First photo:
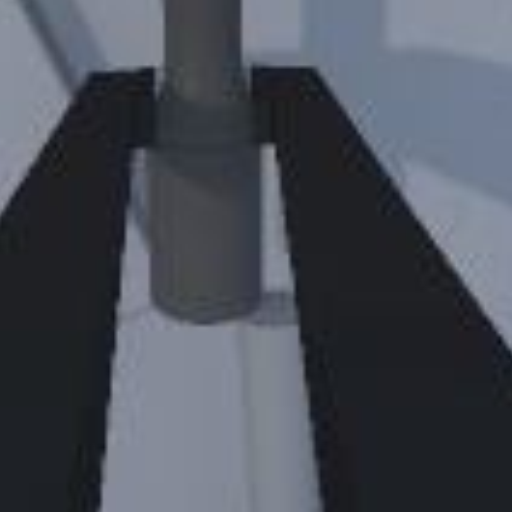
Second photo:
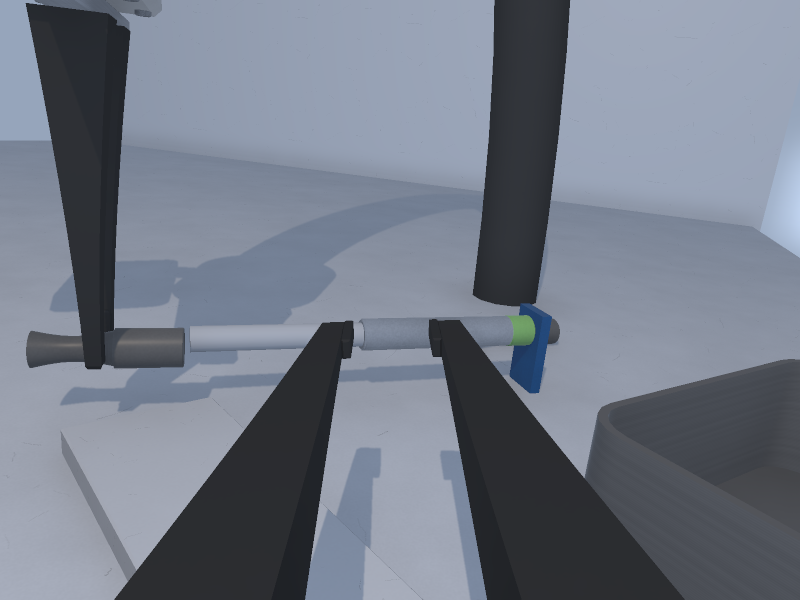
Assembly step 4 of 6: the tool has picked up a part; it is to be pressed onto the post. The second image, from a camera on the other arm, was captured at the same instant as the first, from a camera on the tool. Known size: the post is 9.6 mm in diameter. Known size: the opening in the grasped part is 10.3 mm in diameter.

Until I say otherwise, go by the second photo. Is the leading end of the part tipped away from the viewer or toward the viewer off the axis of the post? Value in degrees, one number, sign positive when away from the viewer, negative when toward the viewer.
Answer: -3
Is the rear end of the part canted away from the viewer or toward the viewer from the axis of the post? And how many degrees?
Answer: Away, 3 degrees
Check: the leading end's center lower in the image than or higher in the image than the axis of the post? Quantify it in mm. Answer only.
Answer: Lower, 2.9 mm
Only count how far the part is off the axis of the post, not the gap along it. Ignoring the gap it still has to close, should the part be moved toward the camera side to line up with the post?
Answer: No
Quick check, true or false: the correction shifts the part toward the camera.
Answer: False
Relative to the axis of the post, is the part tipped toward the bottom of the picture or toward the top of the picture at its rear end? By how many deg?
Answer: Up, 1 degree
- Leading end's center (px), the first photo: (207, 297)
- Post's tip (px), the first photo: (274, 308)
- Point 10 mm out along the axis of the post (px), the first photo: (269, 234)
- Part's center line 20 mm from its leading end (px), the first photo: (204, 146)
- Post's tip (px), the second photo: (189, 339)
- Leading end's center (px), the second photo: (184, 347)
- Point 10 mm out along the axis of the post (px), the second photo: (160, 339)
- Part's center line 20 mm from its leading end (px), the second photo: (122, 348)
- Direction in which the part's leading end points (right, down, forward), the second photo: [0.96, 0.01, 0.29]
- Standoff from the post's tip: 2.1 mm
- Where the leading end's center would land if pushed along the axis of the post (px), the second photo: (190, 347)
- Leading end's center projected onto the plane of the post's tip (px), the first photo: (208, 312)
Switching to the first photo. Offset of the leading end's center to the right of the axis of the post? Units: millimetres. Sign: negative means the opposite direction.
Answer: -8.1
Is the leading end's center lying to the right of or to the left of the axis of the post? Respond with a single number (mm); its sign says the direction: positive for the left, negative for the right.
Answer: +8.1
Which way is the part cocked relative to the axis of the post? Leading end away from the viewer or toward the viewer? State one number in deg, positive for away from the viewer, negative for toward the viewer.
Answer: 0
